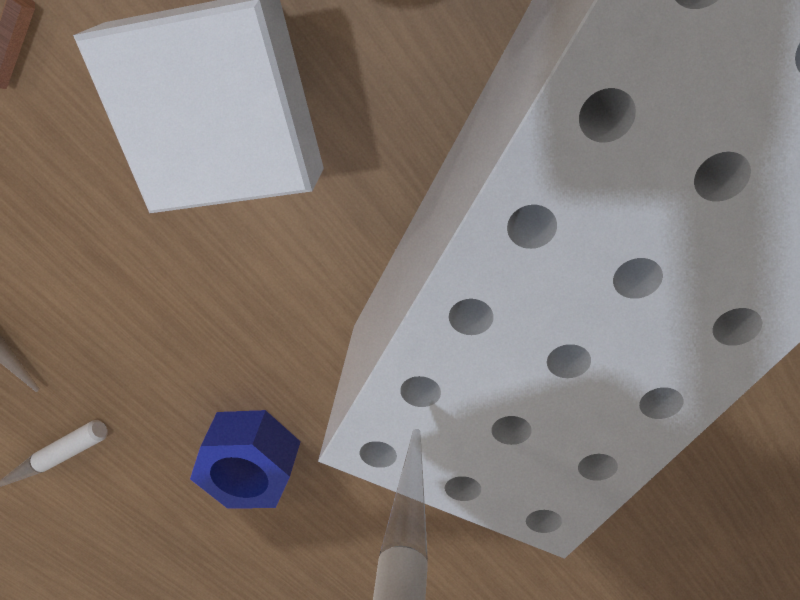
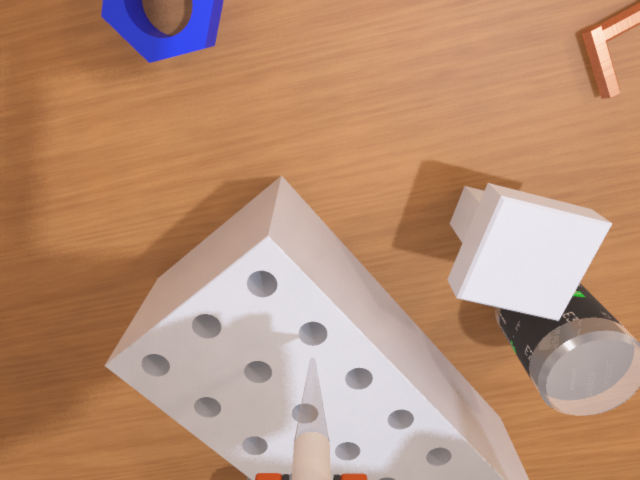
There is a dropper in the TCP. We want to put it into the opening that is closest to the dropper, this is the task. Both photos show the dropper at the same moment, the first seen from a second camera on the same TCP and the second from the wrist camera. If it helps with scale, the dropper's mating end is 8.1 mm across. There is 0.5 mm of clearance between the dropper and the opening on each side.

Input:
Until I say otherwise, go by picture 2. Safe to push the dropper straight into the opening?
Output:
Yes. It's lined up and straight, so push it straight in.
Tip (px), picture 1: (416, 431)
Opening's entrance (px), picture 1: (420, 391)
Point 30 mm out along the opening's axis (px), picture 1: (409, 502)
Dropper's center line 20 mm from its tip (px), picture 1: (408, 511)
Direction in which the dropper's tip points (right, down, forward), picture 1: [0.10, -0.55, 0.83]
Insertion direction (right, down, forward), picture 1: [0.10, -0.55, 0.83]
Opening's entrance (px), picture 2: (312, 333)
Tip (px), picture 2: (312, 359)
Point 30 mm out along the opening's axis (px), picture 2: (312, 405)
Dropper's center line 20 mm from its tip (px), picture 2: (312, 411)
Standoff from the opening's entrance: 12.2 mm
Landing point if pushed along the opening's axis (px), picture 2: (312, 334)
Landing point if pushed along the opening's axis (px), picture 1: (420, 391)
